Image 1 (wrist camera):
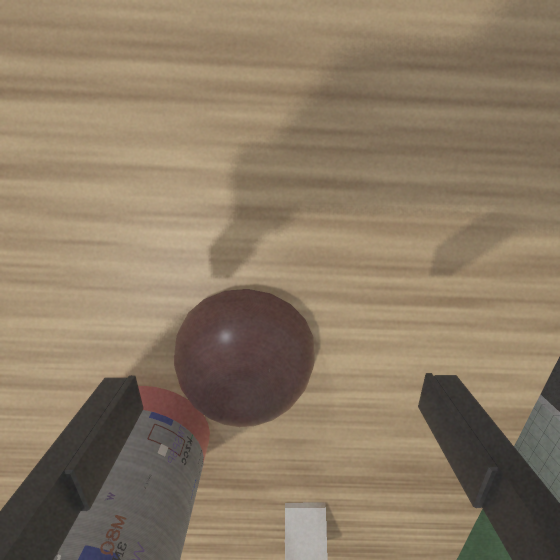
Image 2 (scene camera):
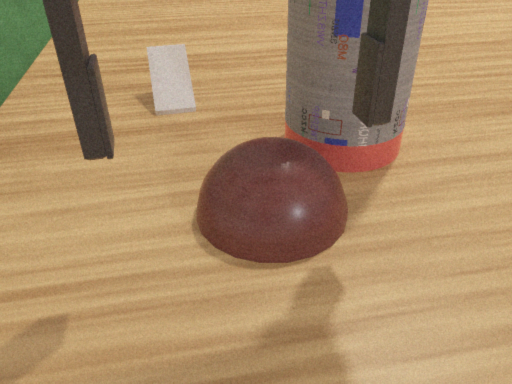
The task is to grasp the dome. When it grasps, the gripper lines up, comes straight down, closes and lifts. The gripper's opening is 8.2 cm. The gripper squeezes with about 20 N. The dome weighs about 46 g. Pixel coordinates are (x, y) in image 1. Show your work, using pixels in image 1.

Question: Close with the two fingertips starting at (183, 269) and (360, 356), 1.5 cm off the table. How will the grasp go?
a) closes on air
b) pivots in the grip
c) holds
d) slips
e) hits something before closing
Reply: Way in: clear.
The fingers overlap it by 0.6 cm from their tips.
They meet a corner or a slope.
That's too steep for friction to hold.
Answer: d
